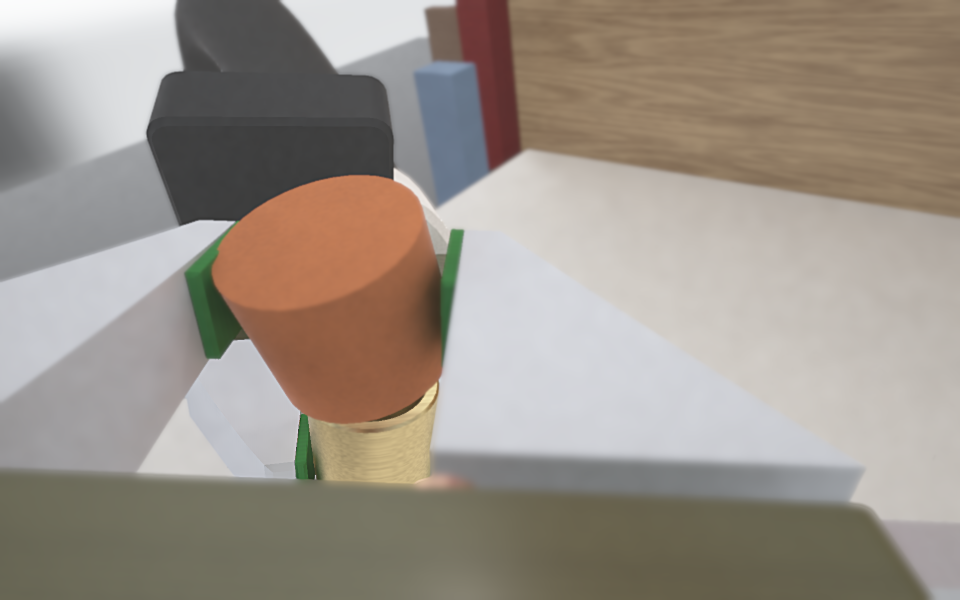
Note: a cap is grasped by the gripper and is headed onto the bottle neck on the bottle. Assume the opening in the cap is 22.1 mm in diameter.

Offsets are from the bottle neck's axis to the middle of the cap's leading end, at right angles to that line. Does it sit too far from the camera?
No.

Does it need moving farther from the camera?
Yes.

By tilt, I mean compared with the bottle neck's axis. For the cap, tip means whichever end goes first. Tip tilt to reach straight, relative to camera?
10° toward the camera.

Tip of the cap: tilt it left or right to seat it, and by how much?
Left by 15°

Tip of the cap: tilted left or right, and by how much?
Right by 15°

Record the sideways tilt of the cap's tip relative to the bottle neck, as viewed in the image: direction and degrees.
Right, 15°
